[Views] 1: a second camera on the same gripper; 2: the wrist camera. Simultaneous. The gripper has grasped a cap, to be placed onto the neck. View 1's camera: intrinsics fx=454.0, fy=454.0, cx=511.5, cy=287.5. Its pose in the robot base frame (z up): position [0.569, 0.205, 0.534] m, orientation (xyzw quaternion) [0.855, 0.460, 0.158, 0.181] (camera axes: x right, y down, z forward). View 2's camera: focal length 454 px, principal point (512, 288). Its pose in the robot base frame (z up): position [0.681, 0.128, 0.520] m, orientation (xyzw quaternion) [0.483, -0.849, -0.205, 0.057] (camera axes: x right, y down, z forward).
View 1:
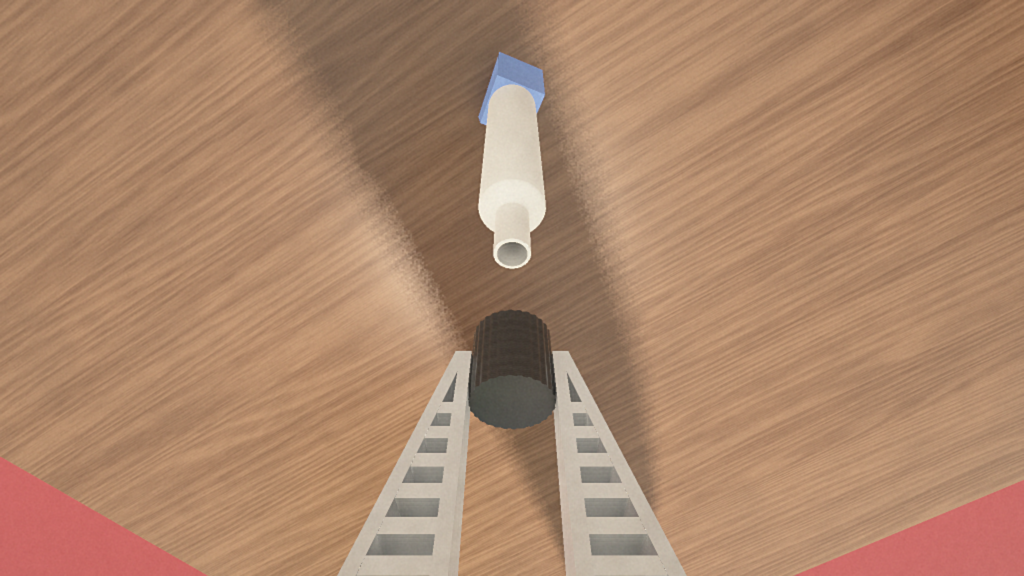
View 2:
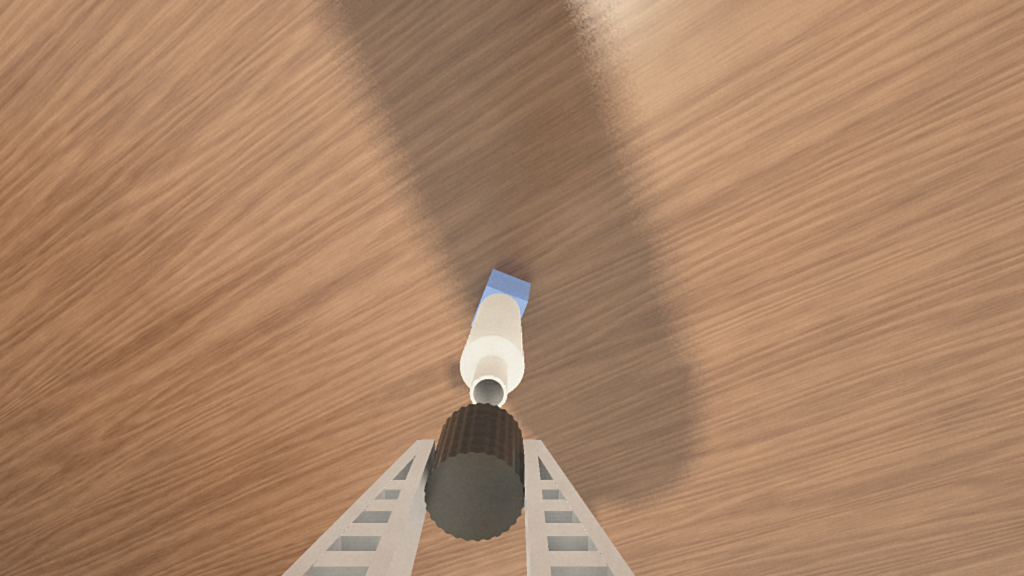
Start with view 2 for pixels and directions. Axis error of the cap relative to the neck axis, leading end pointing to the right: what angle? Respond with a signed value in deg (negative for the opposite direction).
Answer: 0
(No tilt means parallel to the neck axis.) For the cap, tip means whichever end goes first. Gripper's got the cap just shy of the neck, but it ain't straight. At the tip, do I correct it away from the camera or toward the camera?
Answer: Away
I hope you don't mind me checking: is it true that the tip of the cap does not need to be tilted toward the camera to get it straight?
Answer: Yes
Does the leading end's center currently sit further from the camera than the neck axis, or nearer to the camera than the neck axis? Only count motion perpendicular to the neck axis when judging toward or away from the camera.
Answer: Nearer
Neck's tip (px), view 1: (512, 254)
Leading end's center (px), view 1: (512, 337)
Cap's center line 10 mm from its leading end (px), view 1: (512, 369)
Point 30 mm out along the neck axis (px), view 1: (512, 329)
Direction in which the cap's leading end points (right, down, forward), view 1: [0.00, -0.63, 0.78]
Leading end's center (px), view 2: (481, 440)
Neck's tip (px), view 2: (488, 393)
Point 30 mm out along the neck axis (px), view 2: (481, 443)
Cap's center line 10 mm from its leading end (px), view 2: (478, 466)
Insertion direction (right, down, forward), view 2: [0.00, -0.15, 0.99]
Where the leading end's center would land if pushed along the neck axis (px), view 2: (488, 389)
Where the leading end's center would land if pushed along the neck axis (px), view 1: (512, 258)
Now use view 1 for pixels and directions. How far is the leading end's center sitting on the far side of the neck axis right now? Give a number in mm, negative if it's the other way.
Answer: +1
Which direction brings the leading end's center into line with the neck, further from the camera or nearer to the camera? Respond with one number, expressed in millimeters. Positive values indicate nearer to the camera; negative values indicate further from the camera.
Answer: +1
